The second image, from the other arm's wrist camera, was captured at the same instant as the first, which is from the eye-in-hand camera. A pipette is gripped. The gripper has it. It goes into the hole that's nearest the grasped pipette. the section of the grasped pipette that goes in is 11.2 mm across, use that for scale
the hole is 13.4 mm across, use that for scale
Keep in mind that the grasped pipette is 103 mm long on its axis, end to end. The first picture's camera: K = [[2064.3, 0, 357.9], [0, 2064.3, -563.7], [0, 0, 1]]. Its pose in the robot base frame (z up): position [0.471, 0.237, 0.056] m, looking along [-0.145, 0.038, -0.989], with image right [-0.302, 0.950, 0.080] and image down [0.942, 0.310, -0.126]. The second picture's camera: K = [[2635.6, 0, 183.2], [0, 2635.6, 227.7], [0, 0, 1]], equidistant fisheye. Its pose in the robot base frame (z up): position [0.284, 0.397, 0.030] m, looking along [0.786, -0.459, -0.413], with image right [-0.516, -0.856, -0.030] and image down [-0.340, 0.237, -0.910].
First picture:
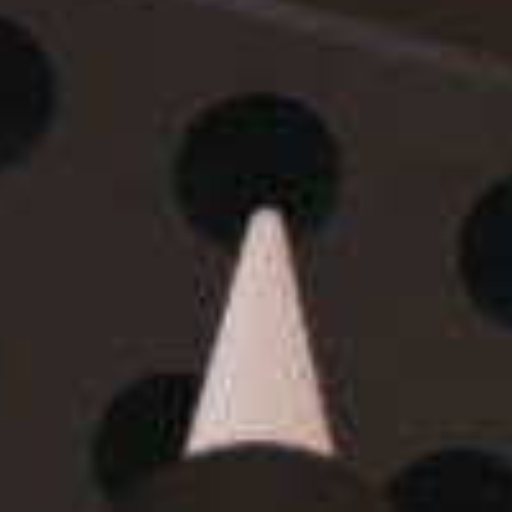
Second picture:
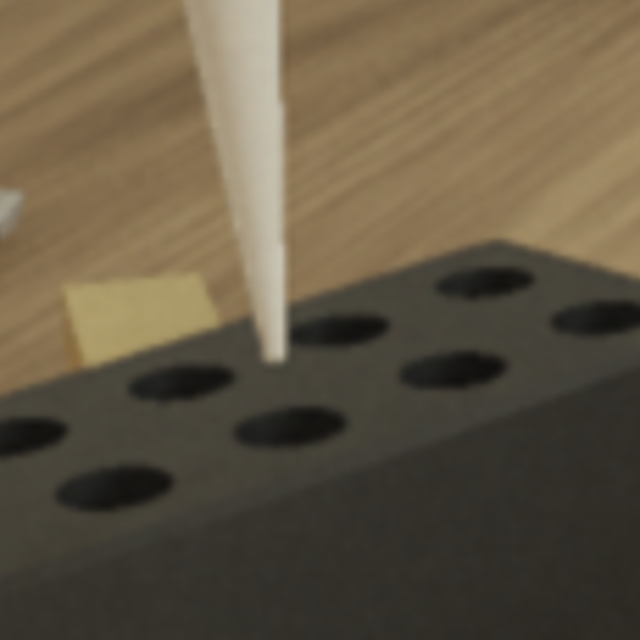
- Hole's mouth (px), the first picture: (257, 174)
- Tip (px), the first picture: (266, 225)
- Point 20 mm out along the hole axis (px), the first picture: (253, 288)
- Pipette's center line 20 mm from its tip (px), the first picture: (262, 354)
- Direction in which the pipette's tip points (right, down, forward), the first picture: [-0.03, -0.04, 1.00]
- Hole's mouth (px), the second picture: (290, 427)
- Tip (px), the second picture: (274, 356)
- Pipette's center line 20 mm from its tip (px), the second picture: (254, 186)
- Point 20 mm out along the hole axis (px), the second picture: (270, 260)
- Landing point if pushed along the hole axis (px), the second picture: (283, 429)
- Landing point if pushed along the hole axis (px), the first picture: (267, 179)
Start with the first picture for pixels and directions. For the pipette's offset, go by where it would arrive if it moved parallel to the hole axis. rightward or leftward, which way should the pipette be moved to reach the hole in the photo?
leftward
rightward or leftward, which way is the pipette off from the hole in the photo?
rightward
